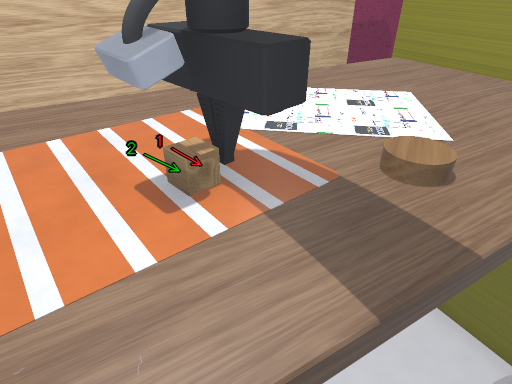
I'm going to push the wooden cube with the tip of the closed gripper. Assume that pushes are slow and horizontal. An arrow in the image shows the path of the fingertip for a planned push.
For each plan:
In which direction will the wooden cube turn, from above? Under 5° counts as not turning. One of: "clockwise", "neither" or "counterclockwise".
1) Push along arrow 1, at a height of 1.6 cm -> clockwise
